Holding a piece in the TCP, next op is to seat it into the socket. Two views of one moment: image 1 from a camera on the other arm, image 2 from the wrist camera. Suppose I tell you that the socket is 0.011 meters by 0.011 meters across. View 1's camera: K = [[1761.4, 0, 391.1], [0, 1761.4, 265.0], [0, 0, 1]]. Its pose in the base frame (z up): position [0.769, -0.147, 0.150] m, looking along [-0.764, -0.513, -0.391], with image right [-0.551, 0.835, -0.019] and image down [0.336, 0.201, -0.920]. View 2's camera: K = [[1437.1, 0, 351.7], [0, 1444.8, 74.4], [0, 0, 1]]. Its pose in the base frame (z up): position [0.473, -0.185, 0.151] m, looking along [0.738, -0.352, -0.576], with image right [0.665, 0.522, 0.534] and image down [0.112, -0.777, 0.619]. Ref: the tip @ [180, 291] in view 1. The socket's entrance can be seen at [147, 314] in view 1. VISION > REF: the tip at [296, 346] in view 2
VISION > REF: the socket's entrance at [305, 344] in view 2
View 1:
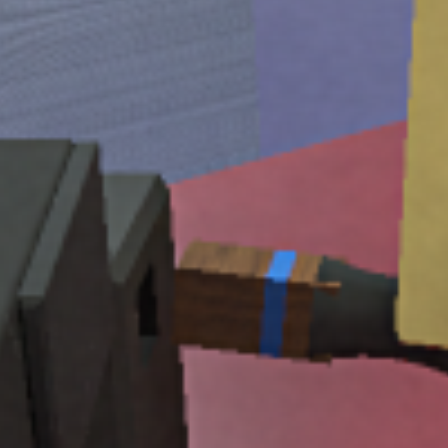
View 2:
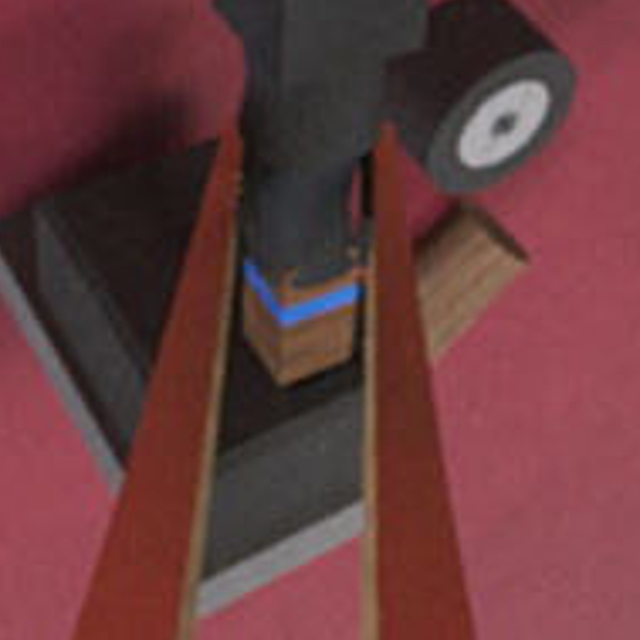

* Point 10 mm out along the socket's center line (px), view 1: [226, 315]
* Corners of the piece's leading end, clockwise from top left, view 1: [190, 241], [185, 312], [170, 341], [175, 268]
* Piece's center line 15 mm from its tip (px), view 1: [296, 305]
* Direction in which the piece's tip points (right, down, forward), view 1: [-0.99, -0.12, 0.03]
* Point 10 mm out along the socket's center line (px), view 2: [313, 298]
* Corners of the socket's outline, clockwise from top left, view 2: [250, 330], [319, 300], [361, 358], [291, 390]
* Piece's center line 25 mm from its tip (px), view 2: [305, 204]
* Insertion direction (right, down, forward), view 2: [-0.12, 0.73, 0.67]
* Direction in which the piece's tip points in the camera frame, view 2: [-0.07, 0.80, 0.59]
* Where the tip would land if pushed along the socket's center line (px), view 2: [293, 363]
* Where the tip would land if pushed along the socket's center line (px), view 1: [151, 290]
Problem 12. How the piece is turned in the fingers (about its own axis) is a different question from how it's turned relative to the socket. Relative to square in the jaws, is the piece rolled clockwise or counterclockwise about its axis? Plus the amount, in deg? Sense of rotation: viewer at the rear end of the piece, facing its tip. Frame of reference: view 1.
31° counterclockwise
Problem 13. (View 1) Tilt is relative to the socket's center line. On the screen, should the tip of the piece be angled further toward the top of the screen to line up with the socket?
No
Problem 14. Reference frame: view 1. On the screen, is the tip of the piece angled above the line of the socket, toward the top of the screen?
Yes
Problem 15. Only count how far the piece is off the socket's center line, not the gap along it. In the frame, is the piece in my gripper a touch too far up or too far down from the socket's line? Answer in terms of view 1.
up
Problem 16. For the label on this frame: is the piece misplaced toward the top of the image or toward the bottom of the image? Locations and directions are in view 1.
Top
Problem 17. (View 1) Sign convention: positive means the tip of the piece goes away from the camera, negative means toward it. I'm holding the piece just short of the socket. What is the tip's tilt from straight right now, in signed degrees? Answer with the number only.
-2
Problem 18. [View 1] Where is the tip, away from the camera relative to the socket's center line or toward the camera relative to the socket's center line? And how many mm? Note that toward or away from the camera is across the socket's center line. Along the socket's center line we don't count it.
2.0 mm away
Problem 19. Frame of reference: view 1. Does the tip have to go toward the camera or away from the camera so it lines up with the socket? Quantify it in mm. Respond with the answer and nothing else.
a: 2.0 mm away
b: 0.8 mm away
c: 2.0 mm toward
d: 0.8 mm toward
c
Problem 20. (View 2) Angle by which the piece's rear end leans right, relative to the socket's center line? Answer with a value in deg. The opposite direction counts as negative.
-4
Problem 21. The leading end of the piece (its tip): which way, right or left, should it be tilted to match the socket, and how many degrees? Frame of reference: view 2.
Left, 4°
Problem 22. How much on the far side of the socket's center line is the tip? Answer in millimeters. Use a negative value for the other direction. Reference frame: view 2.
-3.4
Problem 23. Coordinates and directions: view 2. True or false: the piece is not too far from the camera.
True
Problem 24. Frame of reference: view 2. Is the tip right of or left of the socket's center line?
Left
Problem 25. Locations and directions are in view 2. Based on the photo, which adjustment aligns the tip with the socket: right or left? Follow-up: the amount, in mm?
1.2 mm right
